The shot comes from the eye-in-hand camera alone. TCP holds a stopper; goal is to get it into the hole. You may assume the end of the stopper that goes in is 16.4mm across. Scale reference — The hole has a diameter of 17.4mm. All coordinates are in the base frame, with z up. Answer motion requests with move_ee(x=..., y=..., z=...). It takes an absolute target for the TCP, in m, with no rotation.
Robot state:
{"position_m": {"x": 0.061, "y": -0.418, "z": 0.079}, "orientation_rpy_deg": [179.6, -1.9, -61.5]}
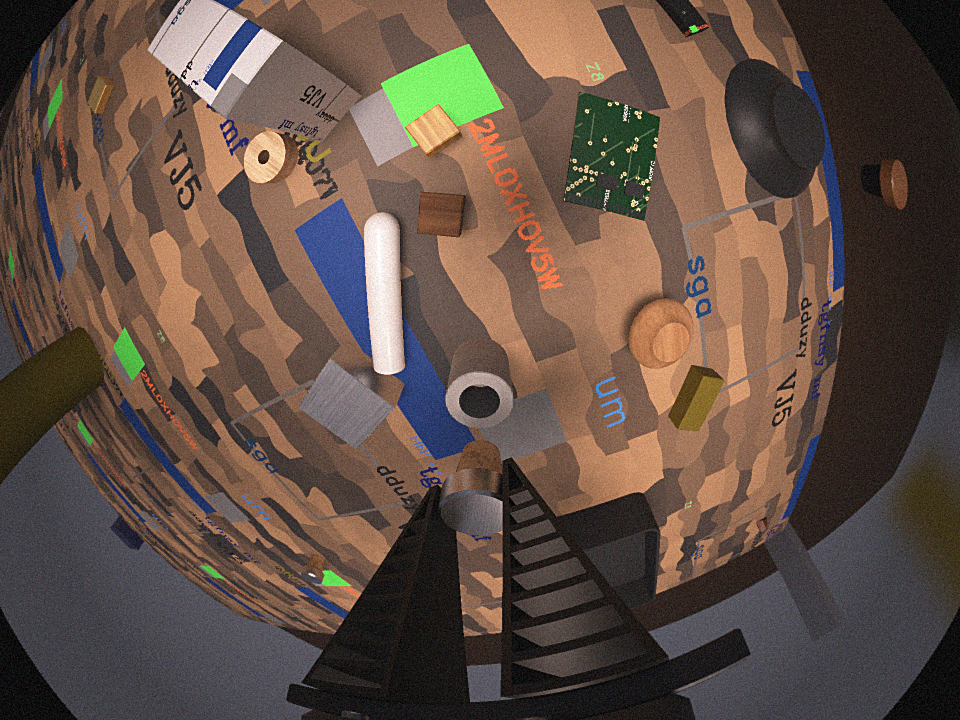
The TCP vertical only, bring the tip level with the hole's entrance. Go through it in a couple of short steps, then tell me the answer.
Now at {"x": 0.061, "y": -0.418, "z": 0.079}
Move by {"x": 0.000, "y": 0.000, "z": -0.030}
x: 0.061 + 0.000 = 0.061
y: -0.418 + 0.000 = -0.418
z: 0.079 - 0.030 = 0.049
Answer: move_ee(x=0.061, y=-0.418, z=0.049)
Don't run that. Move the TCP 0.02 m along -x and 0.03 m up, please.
move_ee(x=0.041, y=-0.418, z=0.109)
